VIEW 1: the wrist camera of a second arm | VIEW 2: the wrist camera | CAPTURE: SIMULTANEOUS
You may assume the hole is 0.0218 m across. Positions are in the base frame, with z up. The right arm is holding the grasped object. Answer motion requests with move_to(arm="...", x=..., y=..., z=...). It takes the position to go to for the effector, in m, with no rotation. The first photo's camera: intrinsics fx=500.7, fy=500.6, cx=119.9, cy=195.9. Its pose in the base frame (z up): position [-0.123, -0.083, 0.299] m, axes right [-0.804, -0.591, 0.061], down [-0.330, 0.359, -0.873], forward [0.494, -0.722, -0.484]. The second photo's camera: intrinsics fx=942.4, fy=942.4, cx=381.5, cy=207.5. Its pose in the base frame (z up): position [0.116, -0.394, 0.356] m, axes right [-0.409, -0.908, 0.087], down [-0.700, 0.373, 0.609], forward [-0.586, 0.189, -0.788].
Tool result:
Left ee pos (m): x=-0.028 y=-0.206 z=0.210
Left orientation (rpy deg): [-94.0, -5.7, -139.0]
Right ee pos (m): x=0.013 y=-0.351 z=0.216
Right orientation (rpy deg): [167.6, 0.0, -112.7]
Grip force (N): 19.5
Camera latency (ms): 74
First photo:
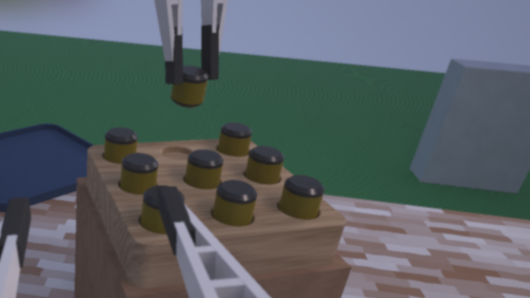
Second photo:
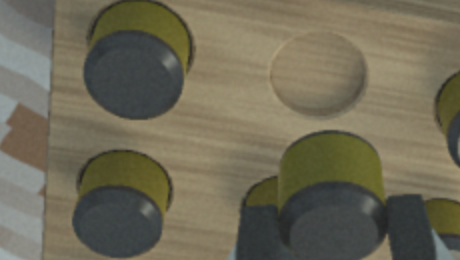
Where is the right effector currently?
x=0.013 y=-0.351 z=0.216
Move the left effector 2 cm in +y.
move_to(arm="left", x=-0.028, y=-0.186, z=0.210)
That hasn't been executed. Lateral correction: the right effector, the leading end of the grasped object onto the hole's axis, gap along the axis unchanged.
move_to(arm="right", x=0.014, y=-0.350, z=0.216)
